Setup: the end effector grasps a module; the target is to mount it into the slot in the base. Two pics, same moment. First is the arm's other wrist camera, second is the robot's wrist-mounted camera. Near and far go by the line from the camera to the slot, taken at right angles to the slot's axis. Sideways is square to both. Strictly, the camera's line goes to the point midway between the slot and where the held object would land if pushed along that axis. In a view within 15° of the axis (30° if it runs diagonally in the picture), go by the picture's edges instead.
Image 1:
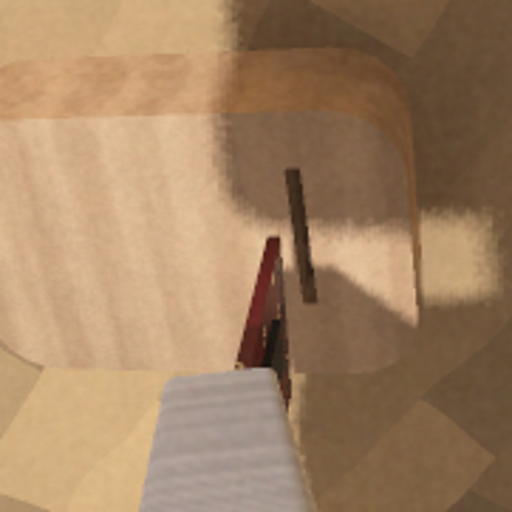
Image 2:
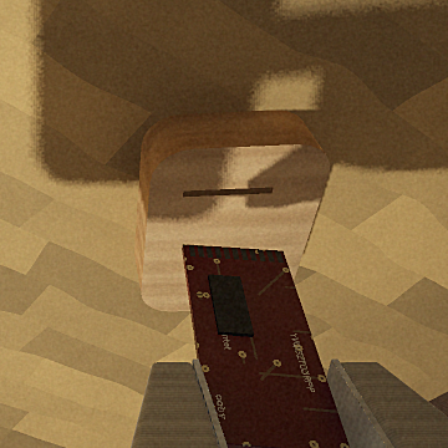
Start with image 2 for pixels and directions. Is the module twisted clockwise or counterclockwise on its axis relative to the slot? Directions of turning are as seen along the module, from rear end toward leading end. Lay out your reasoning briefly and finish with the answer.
Across its leading end, its midline runs from [182, 245] to [282, 252]
Matched to the slot, that would run from [181, 247] to [282, 250]
So it's rolled about 3° clockwise
=> clockwise

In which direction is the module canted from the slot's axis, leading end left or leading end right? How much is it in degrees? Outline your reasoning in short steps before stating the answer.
Leading end at [231, 249]
30 mm back along its center line: [258, 362]
If it were straight, that would be at [274, 363]
The difference has a component of 14.3 px left
At about 5.31 px/mm, that's 14.3 / 5.31 = 2.7 mm
Its rear end leans asin(2.7 / 30) = 5° that way, so its leading end points right
=> right, 5 degrees

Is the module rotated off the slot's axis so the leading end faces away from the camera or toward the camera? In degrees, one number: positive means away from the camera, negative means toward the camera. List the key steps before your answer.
Leading end at [231, 249]
30 mm back along its center line: [258, 362]
If it were straight, that would be at [274, 363]
The difference has a component of 4.1 px toward the camera
At about 2.86 px/mm, that's 4.1 / 2.86 = 1.4 mm
Its rear end leans asin(1.4 / 30) = 3° that way, so its leading end points away from the camera
=> 3
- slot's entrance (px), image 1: [301, 238]
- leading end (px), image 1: [280, 316]
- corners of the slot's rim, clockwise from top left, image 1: [283, 169], [299, 168], [318, 304], [303, 303]
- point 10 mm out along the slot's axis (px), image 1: [293, 287]
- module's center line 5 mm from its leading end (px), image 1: [274, 342]
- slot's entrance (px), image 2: [227, 192]
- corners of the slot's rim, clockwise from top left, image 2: [183, 191], [273, 187], [271, 193], [182, 197]
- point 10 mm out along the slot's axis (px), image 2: [238, 218]
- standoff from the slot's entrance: 20.6 mm
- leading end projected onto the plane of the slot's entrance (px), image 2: [210, 192]
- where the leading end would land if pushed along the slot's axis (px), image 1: [299, 212]
